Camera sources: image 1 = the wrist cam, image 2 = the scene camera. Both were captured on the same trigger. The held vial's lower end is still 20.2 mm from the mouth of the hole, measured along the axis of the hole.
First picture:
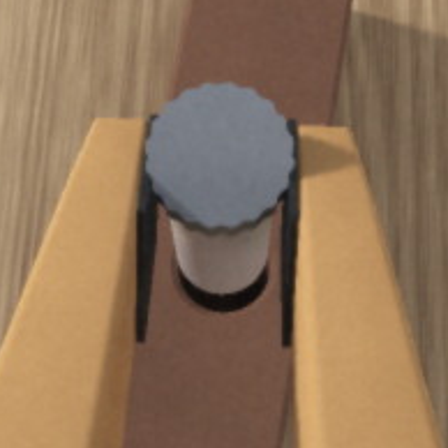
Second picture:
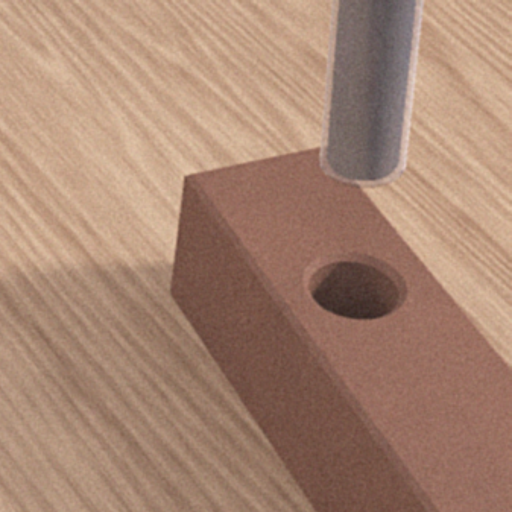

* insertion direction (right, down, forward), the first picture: [-0.04, 0.43, 0.90]
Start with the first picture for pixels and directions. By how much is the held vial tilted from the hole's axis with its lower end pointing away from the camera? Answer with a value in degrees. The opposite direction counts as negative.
8
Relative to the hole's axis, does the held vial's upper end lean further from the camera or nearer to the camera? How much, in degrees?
nearer, 8°
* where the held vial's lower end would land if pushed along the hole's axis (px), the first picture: x=221, y=290
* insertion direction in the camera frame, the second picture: [-0.04, 0.73, 0.68]
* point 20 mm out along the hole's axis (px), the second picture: x=375, y=185
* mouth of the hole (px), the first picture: x=224, y=265
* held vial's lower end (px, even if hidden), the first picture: x=222, y=249
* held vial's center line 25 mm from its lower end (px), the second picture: x=375, y=19
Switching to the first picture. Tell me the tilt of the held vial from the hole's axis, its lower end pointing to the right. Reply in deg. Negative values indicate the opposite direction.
0
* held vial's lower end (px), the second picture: x=361, y=169
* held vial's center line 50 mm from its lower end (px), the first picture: x=220, y=172
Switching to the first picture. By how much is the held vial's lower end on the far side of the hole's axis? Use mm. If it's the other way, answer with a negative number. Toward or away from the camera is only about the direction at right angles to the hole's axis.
-4.0
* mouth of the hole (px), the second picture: x=354, y=285
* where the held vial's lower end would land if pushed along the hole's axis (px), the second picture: x=341, y=270
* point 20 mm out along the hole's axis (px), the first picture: x=225, y=223
